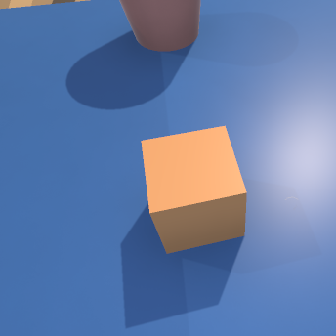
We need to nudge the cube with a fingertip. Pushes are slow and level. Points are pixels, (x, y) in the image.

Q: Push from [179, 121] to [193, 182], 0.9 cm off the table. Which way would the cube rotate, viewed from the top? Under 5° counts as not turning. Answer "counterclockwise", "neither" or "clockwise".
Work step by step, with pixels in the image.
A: In the image, it goes mostly down.
The center of mass is at [195, 190]. Projected to the push's height, it's at [197, 203].
The push's line passes through the center of mass.
Pushing down, through the center of mass, slides it with almost no turn.
Answer: neither
